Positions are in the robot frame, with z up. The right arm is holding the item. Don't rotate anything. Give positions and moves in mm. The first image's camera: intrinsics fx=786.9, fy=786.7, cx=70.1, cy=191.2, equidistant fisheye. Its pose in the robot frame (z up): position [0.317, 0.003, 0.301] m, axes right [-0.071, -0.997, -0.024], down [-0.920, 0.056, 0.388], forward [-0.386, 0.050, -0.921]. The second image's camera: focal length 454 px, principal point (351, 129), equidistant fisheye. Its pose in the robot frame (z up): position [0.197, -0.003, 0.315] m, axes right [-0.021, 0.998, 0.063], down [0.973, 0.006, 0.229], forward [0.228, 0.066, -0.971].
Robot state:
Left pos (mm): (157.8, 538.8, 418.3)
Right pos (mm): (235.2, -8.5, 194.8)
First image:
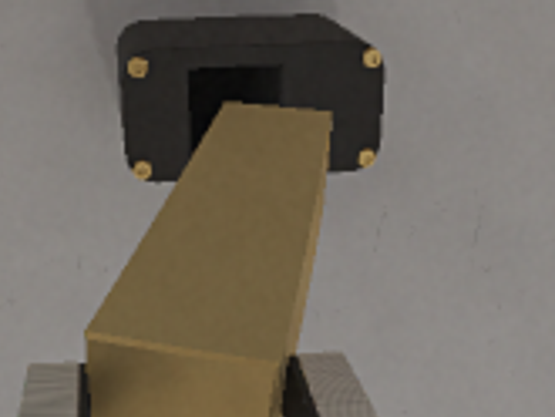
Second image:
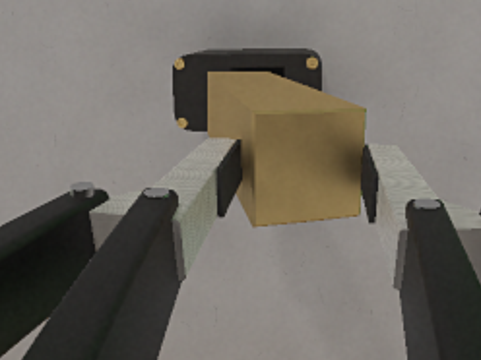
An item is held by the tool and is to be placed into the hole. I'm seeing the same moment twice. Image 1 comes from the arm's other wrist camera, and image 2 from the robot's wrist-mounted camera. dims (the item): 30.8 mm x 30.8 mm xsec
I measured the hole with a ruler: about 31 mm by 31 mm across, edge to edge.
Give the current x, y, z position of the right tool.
(235.2, -8.5, 194.8)

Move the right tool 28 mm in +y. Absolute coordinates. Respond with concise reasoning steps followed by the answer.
Now at (235.2, -8.5, 194.8)
Move by (0.0, 28.0, 0.0)
x: 235.2 + 0.0 = 235.2
y: -8.5 + 28.0 = 19.5
z: 194.8 + 0.0 = 194.8
Answer: (235.2, 19.5, 194.8)

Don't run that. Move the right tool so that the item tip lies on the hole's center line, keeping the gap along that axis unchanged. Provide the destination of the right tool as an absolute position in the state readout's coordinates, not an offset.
(237.1, -3.1, 194.8)
